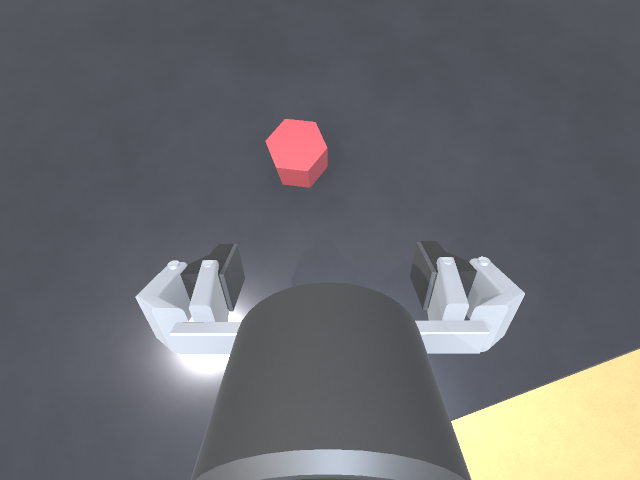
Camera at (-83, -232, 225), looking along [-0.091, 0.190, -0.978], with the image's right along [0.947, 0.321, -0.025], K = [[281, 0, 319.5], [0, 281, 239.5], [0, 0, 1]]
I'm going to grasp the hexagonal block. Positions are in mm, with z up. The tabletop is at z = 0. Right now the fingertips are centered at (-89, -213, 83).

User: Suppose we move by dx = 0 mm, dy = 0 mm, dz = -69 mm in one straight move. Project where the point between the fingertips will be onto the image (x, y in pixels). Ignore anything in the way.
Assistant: (326, 273)

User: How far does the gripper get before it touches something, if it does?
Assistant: All the way
